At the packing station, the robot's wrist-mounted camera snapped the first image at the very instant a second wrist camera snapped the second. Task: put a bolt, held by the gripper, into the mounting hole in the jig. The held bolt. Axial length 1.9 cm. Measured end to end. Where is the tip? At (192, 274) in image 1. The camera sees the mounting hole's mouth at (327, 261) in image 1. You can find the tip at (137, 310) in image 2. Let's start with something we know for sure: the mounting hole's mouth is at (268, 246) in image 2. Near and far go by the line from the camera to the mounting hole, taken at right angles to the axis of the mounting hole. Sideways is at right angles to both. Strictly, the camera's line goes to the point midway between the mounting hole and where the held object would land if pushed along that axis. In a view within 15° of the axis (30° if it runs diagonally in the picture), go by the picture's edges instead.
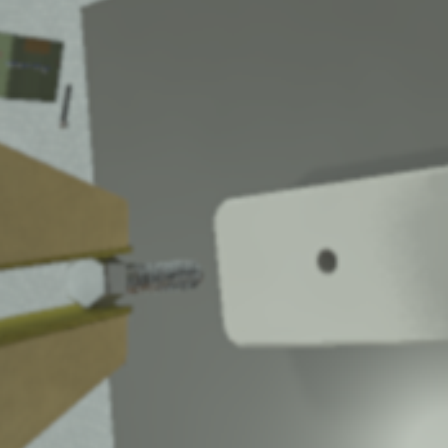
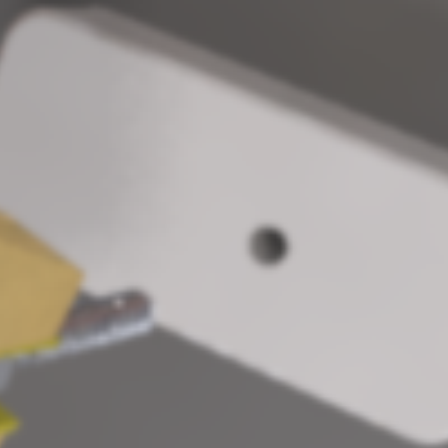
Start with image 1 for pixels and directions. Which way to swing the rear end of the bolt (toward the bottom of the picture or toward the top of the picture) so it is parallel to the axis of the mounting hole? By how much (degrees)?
down, 2 deg
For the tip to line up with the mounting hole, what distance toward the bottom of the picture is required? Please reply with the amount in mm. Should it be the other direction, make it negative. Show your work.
Tip at (192, 274), mounting hole at (327, 261)
Gap along the axis ≈ 26.6 mm
Pushed straight in, it lands at (335, 257)
Its miss has a component of 3.3 px toward the top of the picture
Scale that way ≈ 7.59 px/mm
Offset = 3.3 / 7.59 = 0.4 mm
So: 0.4
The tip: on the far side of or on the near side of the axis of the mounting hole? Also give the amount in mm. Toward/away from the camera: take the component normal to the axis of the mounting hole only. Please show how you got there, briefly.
Image 1: tip at (192, 274), mounting hole at (327, 261)
Image 2: tip at (137, 310), mounting hole at (268, 246)
Let g be the gap along the axis, d the offset away from image 1's camera, and s the offset downward in image 1
s ≈ -0.4 mm
In image 1 it looks 14.8 mm out along the axis: 0.6 g + 0.8 d = 14.8
In image 2 it looks 9.5 mm out along the axis: 0.31 g - 0.58 d - 0.76 s = 9.5
Solving: g = 26.7 mm, d = -1.6 mm
So: near side, 1.6 mm
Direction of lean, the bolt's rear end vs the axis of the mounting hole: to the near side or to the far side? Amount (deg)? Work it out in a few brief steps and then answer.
If it were straight, the bolt would be seen about 46° from end-on
It's seen about 31° from end-on
Its rear end leans 46 - 31 = 15° to the near side, so its tip points to the far side
So: near side, 15 deg
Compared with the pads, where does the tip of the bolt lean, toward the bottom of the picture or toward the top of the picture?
down
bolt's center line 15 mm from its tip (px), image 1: (109, 279)
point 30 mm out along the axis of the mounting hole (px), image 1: (160, 283)
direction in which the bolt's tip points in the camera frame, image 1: [0.42, 0.10, 0.90]
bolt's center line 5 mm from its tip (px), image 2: (92, 321)
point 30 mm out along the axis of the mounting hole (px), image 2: (143, 324)
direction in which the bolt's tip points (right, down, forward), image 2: [0.46, -0.03, 0.89]
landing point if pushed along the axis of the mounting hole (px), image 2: (249, 244)
